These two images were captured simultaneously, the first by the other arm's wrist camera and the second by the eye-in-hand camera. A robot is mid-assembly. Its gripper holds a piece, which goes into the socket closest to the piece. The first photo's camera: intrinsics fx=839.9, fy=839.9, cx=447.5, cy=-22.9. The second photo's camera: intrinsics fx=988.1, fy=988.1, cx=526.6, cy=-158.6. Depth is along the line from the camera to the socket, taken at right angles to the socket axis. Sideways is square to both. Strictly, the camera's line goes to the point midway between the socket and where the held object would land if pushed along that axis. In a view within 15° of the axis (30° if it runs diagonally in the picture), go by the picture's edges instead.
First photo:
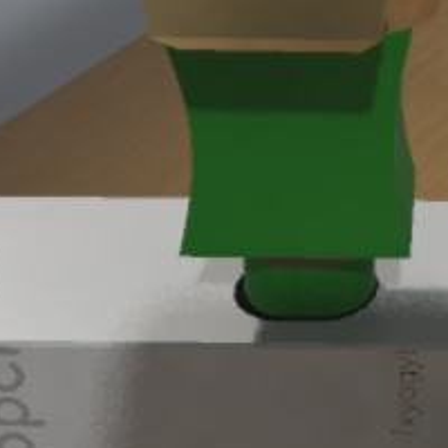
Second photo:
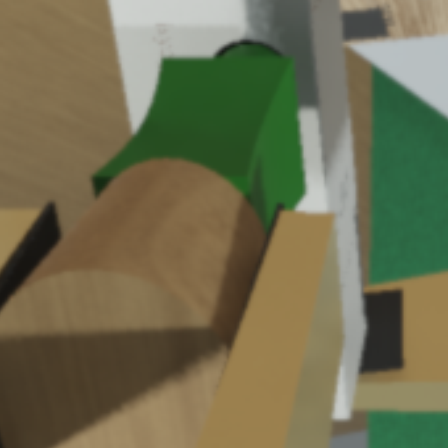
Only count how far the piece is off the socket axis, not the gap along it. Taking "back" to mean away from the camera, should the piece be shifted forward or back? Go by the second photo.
back
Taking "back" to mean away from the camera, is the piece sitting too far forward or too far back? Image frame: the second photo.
too far forward
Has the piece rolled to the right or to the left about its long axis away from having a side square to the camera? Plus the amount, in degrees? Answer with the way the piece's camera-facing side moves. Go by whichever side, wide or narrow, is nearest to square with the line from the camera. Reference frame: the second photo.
left, 24°
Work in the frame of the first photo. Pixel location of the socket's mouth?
(306, 286)
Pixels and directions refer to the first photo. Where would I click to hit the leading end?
(310, 288)
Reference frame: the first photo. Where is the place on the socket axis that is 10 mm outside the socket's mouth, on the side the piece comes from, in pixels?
(303, 205)
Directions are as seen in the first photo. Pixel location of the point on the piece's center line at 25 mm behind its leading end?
(303, 76)
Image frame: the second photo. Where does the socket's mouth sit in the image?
(251, 86)
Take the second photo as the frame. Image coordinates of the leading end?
(254, 84)
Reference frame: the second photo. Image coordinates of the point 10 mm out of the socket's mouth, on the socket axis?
(232, 131)
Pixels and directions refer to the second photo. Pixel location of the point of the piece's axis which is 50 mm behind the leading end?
(124, 394)
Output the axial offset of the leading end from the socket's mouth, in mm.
0.2 mm
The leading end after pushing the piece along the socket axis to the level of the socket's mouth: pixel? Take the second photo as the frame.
(255, 83)
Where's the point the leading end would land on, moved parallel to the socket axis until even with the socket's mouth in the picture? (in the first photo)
(310, 289)
